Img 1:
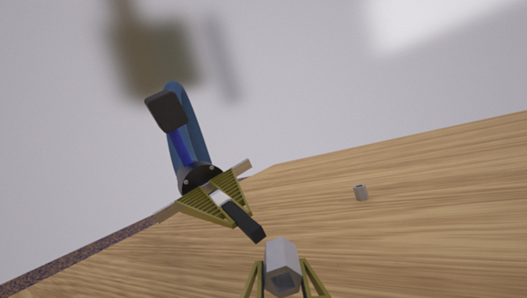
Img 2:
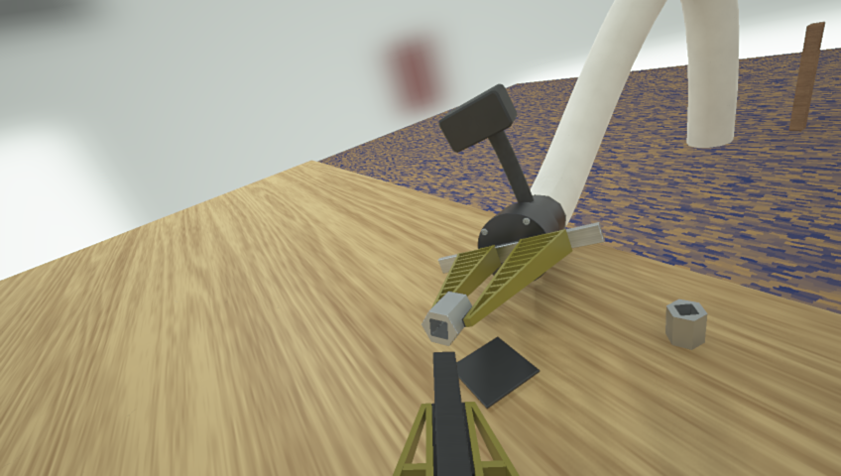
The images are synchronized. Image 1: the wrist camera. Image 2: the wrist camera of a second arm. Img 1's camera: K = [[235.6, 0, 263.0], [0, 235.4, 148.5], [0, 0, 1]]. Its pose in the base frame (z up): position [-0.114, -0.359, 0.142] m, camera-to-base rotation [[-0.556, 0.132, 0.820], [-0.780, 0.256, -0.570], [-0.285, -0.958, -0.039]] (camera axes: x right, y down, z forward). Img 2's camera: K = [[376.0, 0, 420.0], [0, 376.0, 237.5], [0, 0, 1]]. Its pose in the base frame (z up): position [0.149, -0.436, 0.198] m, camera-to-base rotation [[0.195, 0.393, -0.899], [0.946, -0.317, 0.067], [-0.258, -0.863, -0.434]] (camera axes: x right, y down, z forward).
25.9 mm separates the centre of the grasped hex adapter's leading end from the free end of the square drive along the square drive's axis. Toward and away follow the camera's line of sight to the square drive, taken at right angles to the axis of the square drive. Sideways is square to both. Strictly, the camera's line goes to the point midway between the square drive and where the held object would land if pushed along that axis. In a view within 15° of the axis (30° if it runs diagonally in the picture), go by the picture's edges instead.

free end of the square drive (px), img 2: (444, 361)
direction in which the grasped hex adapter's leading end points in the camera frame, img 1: [-0.01, -0.27, 0.96]
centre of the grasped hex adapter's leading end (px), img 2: (438, 329)
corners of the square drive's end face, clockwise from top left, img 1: (249, 233), (261, 225), (266, 236), (255, 244)
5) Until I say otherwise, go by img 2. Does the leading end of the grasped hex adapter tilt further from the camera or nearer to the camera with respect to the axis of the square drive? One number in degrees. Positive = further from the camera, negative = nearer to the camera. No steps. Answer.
1
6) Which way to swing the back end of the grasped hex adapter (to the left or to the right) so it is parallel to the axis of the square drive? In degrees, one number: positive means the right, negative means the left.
-29
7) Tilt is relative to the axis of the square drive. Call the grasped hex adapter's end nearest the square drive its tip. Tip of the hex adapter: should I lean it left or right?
Right.
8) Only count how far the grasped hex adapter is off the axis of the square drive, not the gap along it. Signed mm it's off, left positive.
1 mm
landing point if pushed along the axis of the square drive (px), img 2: (441, 360)
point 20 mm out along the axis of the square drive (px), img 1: (273, 248)
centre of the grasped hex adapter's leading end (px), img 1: (279, 250)
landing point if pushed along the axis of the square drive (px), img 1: (259, 233)
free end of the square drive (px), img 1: (258, 235)
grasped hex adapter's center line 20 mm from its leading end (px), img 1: (282, 278)
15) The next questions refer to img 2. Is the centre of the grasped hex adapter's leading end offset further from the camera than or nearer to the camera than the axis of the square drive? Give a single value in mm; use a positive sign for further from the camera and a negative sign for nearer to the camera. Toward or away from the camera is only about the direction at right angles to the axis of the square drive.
0
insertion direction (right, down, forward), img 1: [-0.46, -0.07, 0.89]
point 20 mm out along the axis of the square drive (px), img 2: (442, 335)
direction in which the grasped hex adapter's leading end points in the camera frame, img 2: [-0.49, 0.30, -0.82]
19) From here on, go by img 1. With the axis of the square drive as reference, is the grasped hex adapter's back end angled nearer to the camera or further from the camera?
nearer
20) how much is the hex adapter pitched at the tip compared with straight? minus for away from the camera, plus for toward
-11°
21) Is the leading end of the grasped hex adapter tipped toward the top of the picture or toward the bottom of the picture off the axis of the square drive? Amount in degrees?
up, 27 degrees
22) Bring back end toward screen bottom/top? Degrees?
Toward screen top, 27°
